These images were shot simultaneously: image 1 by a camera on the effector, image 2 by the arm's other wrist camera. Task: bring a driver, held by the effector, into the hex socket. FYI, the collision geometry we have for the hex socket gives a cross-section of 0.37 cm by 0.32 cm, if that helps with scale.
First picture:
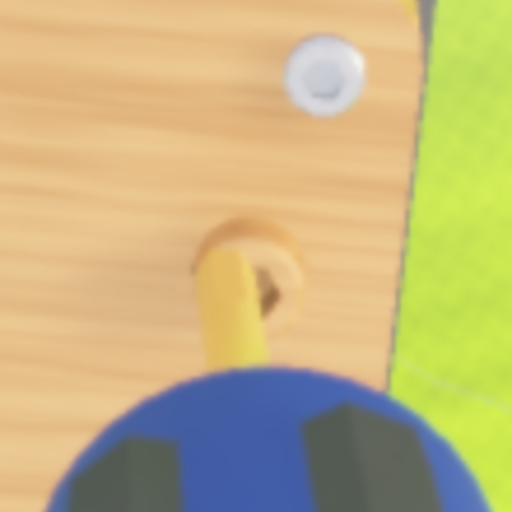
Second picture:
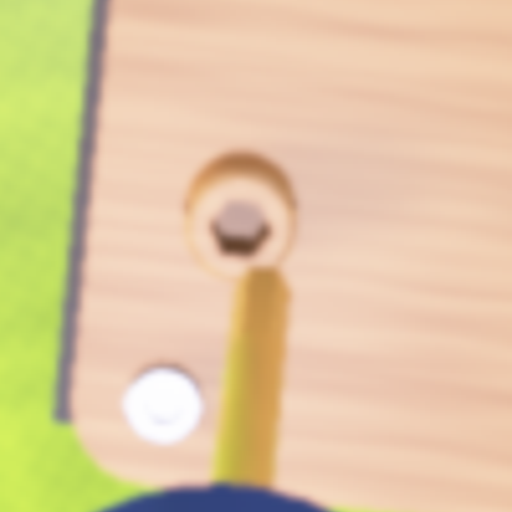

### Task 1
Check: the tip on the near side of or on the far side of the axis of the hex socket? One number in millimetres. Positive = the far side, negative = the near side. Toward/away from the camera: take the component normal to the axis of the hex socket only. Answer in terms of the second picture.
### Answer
2

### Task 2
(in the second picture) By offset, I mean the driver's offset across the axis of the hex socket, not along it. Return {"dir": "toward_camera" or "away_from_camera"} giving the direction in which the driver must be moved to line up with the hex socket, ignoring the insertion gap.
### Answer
{"dir": "toward_camera"}

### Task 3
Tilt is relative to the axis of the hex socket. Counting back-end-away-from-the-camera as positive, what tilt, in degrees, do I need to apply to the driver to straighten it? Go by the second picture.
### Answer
-3 degrees

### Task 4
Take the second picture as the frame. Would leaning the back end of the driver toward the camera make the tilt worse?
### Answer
No

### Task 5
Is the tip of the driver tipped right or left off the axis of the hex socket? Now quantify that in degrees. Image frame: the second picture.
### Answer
3° right

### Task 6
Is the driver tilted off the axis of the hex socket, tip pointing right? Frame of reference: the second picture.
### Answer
yes

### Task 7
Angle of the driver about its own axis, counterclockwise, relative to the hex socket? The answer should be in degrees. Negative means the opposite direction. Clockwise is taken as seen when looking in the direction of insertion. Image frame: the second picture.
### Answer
6
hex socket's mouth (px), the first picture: (249, 293)
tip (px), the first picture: (225, 272)
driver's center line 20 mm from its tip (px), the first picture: (240, 389)
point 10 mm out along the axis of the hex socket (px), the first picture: (249, 359)
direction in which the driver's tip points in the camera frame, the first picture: [-0.07, -0.50, 0.86]
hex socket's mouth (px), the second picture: (240, 229)
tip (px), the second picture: (262, 288)
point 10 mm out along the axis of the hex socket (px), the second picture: (241, 287)
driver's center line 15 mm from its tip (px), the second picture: (251, 398)
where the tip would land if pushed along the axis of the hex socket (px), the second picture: (262, 270)
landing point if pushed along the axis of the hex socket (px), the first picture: (225, 253)

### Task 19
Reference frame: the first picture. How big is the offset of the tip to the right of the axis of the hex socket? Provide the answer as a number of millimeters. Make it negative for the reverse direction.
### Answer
-1

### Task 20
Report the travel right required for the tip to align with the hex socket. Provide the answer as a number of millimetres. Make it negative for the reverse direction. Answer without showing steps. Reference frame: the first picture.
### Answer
1
